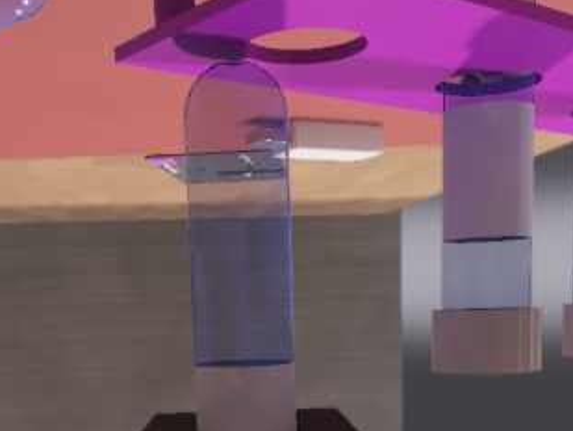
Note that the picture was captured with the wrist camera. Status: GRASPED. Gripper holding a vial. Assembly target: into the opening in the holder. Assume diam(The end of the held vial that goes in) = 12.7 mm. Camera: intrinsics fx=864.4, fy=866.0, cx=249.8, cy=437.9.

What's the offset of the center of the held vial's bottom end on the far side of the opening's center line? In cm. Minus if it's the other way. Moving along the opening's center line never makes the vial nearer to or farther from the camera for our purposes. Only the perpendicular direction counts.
+0.11

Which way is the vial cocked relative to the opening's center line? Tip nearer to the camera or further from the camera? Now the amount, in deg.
0°

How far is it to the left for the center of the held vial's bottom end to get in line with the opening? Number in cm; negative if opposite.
-0.86

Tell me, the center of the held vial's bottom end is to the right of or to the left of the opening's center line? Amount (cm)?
Left, 0.86 cm

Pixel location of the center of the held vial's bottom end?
(233, 62)

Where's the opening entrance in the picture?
(305, 47)

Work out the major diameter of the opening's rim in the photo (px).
125 px

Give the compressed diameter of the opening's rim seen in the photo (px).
36 px

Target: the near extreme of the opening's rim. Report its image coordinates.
(307, 28)

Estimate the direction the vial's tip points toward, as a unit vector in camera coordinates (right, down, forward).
[-0.03, -0.99, -0.16]

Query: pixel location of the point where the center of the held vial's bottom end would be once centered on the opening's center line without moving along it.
(305, 56)

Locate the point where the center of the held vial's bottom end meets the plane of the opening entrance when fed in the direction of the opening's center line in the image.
(233, 53)
